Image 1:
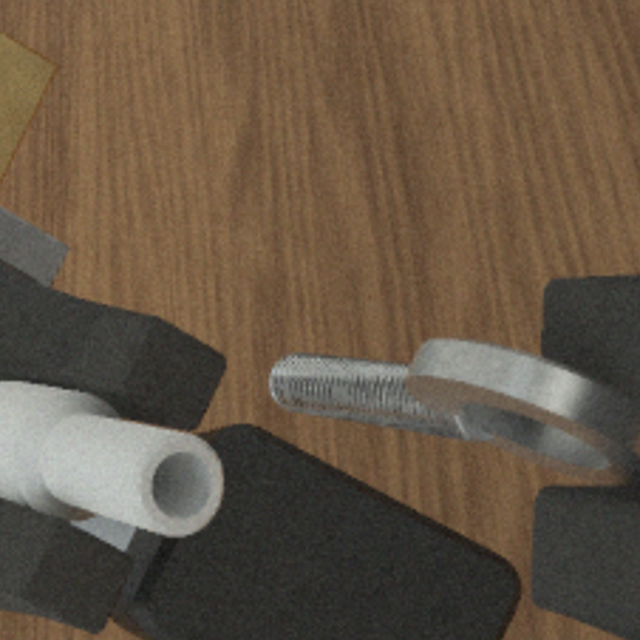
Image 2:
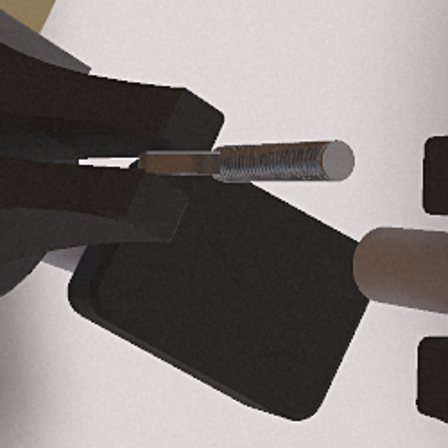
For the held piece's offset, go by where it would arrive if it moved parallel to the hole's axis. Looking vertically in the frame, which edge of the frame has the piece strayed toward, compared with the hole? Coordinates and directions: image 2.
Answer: The top edge
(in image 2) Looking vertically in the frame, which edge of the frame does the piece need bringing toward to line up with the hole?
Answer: The bottom edge
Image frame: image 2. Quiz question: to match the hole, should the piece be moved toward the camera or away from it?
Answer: Away from it
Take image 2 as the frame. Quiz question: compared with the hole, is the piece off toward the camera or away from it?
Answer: Toward it
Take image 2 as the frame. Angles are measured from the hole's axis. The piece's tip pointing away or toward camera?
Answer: toward
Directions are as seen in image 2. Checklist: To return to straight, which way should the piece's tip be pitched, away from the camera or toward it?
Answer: The tip should be pitched 2.2° away from the camera.
